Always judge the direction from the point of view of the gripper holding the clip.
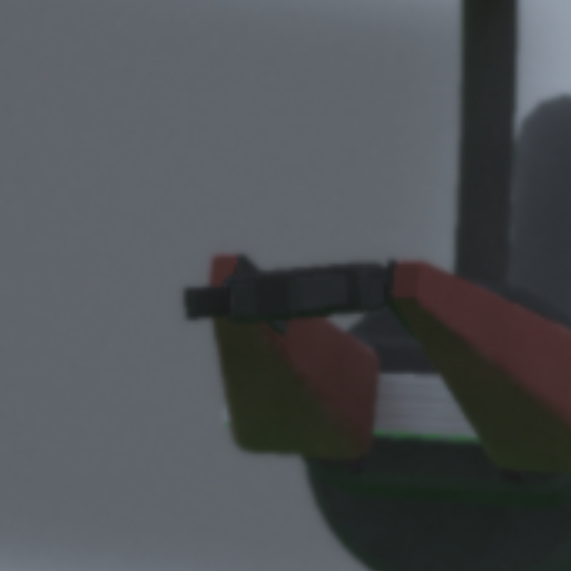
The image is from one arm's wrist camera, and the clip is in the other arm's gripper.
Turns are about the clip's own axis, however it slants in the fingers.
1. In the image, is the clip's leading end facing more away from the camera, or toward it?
toward
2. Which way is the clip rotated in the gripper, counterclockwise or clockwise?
clockwise
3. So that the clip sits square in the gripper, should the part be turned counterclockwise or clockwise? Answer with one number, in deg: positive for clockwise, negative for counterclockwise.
-7
